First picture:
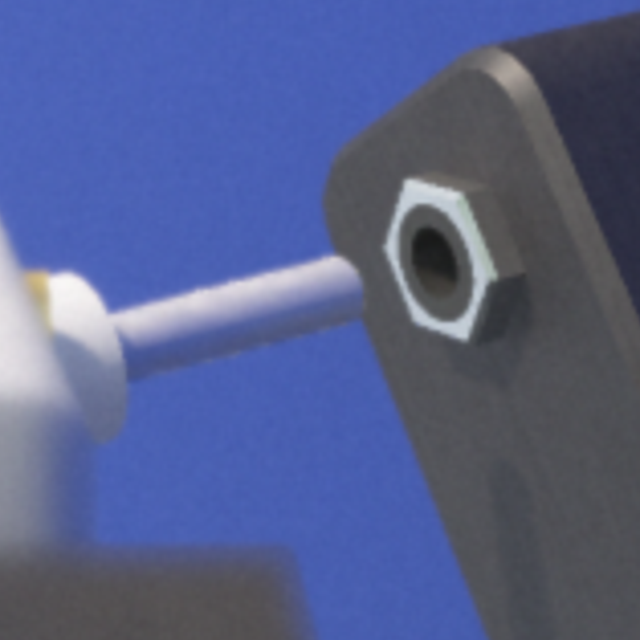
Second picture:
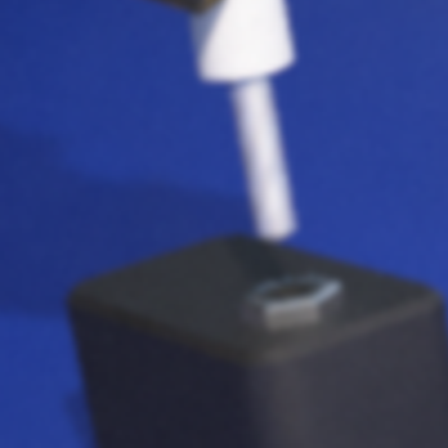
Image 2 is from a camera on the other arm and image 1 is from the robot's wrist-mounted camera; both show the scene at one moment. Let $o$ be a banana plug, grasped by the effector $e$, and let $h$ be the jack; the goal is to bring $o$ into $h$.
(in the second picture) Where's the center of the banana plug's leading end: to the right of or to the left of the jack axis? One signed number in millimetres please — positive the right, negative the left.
-0.2
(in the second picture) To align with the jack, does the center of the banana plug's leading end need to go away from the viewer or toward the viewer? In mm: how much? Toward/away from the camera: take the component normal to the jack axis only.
toward, 0.1 mm
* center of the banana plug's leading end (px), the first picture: (351, 287)
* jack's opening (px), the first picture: (434, 263)
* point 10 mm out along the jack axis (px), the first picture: (294, 300)
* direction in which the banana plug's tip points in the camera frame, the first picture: [0.91, -0.19, 0.37]
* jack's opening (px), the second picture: (289, 291)
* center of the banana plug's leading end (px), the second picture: (277, 235)
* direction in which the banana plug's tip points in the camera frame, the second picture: [0.17, 0.91, 0.38]
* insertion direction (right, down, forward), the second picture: [0.17, 0.91, 0.38]
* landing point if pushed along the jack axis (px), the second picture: (287, 291)
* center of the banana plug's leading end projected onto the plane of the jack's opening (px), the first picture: (437, 265)
